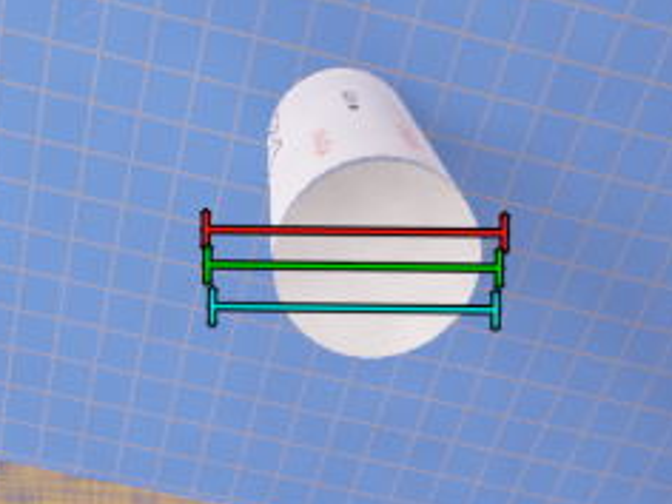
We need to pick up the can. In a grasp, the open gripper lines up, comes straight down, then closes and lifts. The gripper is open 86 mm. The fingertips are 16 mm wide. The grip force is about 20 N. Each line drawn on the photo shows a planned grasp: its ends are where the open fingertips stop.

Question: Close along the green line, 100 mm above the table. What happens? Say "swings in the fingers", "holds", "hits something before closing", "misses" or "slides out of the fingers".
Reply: holds
